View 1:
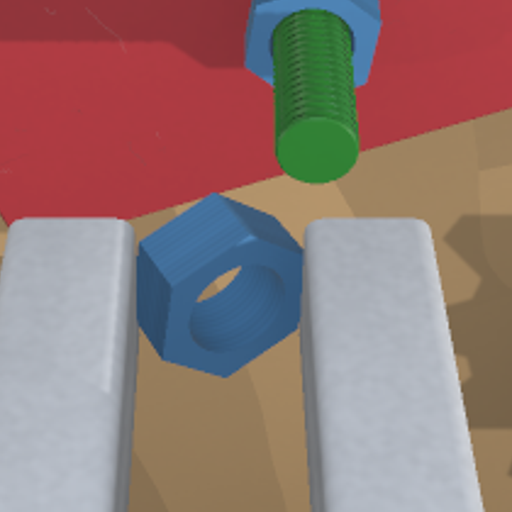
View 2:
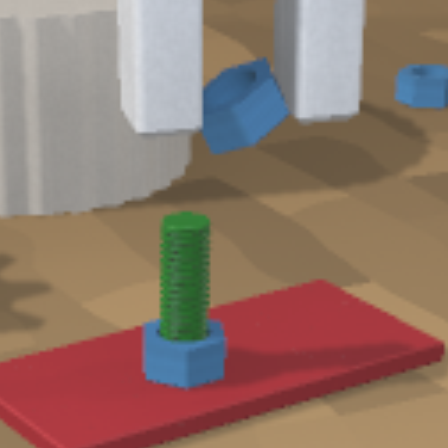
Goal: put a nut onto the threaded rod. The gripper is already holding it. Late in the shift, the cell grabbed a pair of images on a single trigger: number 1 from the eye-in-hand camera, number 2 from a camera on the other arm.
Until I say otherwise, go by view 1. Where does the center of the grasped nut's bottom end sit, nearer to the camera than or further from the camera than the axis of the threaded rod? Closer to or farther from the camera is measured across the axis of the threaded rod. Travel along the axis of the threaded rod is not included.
further
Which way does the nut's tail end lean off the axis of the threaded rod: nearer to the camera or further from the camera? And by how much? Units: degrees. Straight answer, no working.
nearer, 1°
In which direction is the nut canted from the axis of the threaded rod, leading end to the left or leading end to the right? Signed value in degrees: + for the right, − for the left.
-28
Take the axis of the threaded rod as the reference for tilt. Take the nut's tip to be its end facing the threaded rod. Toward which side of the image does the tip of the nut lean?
Left
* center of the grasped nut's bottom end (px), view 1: [201, 261]
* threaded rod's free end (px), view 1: [317, 152]
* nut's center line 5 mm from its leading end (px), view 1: [236, 308]
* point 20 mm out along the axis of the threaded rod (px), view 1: [326, 361]
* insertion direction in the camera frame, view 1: [0.03, -0.59, 0.80]
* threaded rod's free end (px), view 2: [185, 220]
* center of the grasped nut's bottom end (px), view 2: [249, 126]
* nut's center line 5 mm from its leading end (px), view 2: [230, 88]
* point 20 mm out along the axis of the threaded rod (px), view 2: [188, 39]
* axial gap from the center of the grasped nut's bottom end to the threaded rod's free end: 9.7 mm
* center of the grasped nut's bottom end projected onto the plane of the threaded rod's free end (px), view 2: [246, 210]
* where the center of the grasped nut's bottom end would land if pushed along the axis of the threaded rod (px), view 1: [206, 169]
